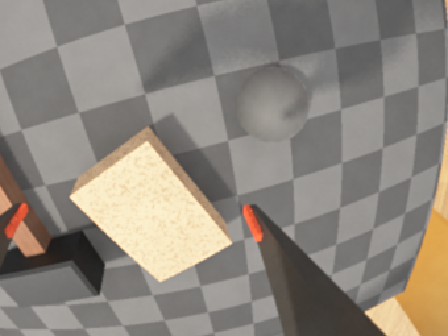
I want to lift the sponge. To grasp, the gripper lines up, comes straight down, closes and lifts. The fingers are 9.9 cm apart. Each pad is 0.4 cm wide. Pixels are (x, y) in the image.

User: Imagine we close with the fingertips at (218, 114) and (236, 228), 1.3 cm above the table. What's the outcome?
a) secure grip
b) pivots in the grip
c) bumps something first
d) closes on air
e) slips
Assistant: d
